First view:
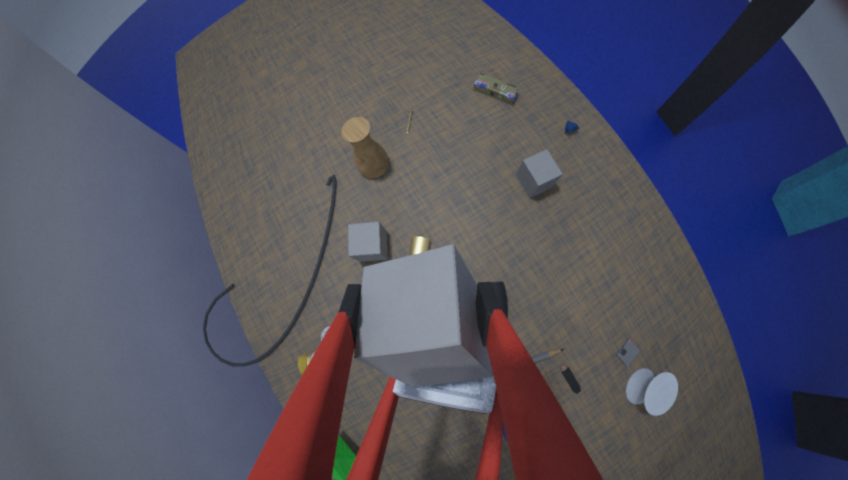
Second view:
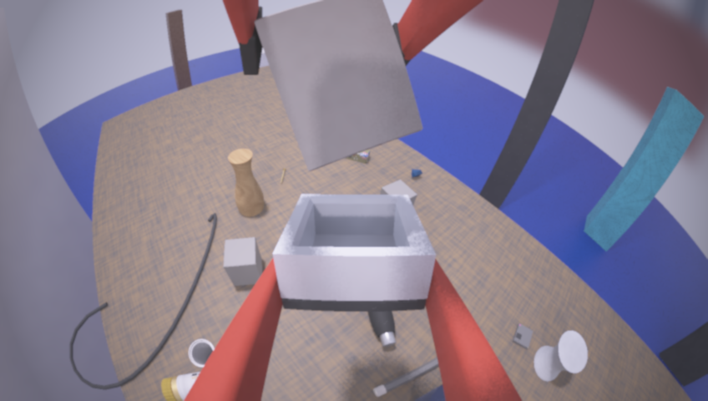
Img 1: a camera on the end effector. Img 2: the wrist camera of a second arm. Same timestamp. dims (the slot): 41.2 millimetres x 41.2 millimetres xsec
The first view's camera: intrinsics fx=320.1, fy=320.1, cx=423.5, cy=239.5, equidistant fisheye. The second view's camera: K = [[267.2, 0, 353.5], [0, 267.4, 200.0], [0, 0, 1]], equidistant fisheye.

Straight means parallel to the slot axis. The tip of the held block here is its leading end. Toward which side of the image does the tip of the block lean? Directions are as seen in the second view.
Right
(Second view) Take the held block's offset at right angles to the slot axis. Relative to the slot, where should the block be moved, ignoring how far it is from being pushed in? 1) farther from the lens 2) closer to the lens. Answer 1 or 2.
1
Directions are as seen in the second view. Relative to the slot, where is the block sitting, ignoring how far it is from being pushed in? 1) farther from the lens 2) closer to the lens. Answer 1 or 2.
2
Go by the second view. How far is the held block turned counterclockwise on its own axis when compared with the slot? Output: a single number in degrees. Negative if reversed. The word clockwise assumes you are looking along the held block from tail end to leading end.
14.4
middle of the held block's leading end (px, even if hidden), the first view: [449, 343]
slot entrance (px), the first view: [452, 355]
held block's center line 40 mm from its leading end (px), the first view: [414, 310]
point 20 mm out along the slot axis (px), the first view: [451, 346]
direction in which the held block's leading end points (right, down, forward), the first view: [0.39, 0.57, 0.72]
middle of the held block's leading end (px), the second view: [354, 142]
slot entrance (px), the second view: [354, 218]
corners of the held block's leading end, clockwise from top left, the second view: [303, 153], [382, 124], [421, 130], [310, 171]
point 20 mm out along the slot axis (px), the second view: [354, 173]
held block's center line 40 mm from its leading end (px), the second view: [319, 42]
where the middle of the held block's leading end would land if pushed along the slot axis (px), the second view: [353, 221]
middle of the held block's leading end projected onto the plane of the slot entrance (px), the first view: [450, 359]
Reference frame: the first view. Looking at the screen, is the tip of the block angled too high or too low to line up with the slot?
Too low
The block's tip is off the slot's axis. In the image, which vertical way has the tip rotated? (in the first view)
Down
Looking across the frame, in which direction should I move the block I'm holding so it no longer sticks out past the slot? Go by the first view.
To the right.
